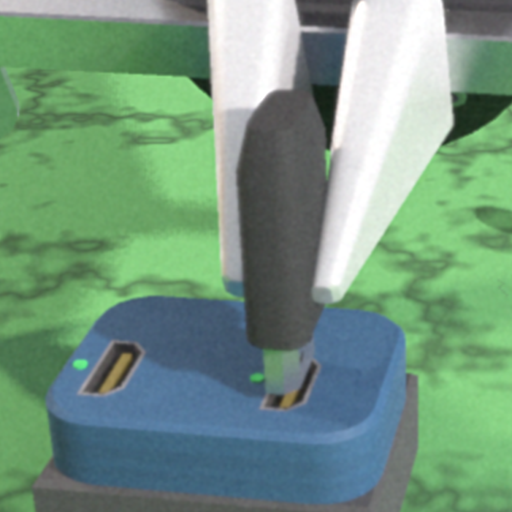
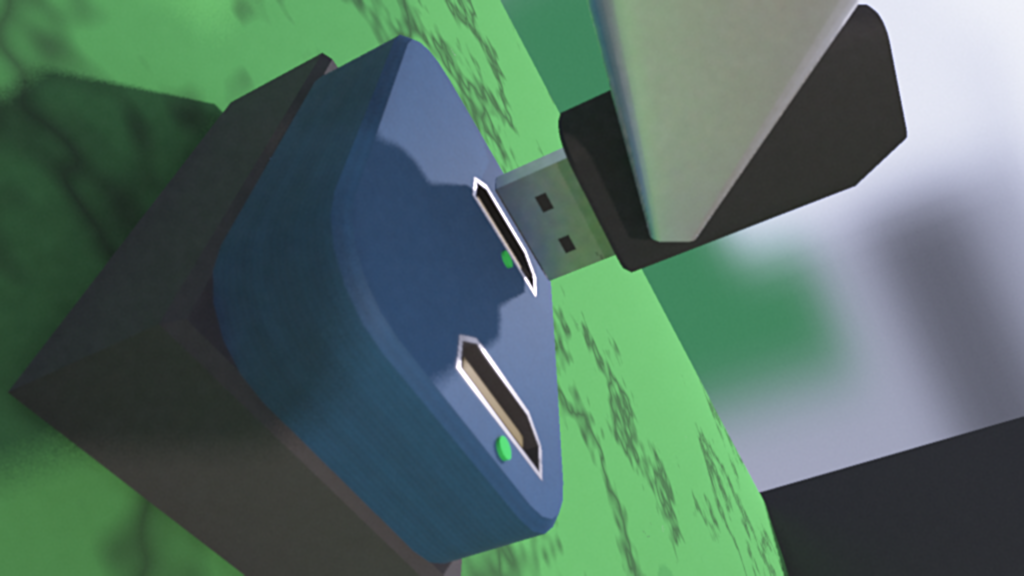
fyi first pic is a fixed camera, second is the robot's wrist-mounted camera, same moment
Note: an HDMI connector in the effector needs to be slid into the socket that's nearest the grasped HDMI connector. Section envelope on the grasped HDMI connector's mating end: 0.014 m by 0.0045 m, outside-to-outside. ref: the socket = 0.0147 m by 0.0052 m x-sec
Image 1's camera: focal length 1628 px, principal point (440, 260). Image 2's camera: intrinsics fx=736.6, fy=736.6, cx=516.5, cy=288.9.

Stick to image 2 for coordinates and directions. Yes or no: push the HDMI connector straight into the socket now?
Yes. It's lined up and straight, so push it straight in.
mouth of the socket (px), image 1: (293, 382)
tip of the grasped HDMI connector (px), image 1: (292, 370)
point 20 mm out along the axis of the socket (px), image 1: (287, 262)
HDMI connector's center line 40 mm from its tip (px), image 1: (280, 118)
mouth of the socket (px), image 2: (506, 233)
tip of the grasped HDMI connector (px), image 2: (521, 227)
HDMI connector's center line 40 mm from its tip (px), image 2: (872, 79)
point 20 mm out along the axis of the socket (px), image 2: (667, 165)
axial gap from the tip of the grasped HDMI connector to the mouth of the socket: 0.0021 m
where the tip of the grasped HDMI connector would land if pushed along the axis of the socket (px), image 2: (506, 234)
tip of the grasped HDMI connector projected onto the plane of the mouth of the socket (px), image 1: (293, 382)
